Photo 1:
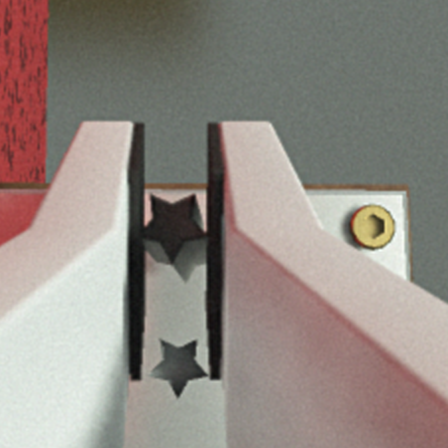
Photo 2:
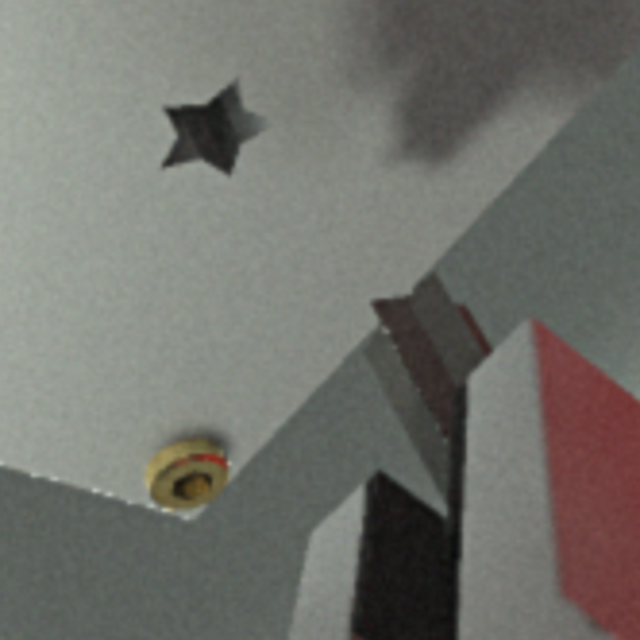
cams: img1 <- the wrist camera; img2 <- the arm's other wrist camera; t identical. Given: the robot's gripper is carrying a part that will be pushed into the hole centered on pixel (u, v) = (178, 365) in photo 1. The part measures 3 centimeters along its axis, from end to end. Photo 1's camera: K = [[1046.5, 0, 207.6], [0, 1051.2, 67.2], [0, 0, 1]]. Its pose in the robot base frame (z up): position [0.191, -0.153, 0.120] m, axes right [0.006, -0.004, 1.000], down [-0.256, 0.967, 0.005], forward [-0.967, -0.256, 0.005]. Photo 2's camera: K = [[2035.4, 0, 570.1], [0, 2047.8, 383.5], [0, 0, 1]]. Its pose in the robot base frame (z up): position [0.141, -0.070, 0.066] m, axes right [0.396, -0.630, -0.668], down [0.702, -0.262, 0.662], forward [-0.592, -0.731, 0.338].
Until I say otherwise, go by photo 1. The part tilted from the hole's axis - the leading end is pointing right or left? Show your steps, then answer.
Leading end at [186, 252]
20 mm back along its center line: [177, 235]
If it were straight, that would be at [183, 237]
The difference has a component of 6.4 px left
At about 8.68 px/mm, that's 6.4 / 8.68 = 0.7 mm
Its back end leans asin(0.7 / 20) = 2° that way, so its leading end points right
Answer: right
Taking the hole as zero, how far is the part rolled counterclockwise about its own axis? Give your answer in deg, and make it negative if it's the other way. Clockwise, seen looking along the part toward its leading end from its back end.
1
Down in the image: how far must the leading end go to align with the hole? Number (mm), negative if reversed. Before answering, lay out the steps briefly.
Leading end at [186, 252], hole at [178, 365]
Gap along the axis ≈ 10.5 mm
Pushed straight in, it lands at [187, 258]
Its miss has a component of 107.0 px up in the image
Scale that way ≈ 7.28 px/mm
Offset = 107.0 / 7.28 = 14.7 mm
Answer: 14.7
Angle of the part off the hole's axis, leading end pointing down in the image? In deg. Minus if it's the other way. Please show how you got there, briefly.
Leading end at [186, 252]
20 mm back along its center line: [177, 235]
If it were straight, that would be at [183, 237]
The difference has a component of 2.3 px up in the image
At about 8.78 px/mm, that's 2.3 / 8.78 = 0.3 mm
Its back end leans asin(0.3 / 20) = 1° that way, so its leading end points down in the image
Answer: 1
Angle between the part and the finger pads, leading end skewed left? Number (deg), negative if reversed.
-3
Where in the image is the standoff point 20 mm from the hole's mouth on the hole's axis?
[174, 368]
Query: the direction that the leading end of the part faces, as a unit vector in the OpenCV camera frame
[0.03, 0.27, 0.96]
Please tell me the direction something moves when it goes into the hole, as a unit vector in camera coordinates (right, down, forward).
[-0.01, 0.26, 0.97]
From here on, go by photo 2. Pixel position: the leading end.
[408, 312]
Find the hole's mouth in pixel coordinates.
[214, 131]
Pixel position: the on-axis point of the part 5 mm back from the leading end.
[436, 361]
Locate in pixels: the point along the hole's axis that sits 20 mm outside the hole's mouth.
[309, 337]
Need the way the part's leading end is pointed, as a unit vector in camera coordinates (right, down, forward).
[-0.43, -0.68, 0.59]
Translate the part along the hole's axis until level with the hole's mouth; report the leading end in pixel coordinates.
[358, 213]
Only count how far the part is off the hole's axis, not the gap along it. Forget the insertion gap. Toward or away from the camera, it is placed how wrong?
Too far away from the camera
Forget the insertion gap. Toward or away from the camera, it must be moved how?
Toward the camera
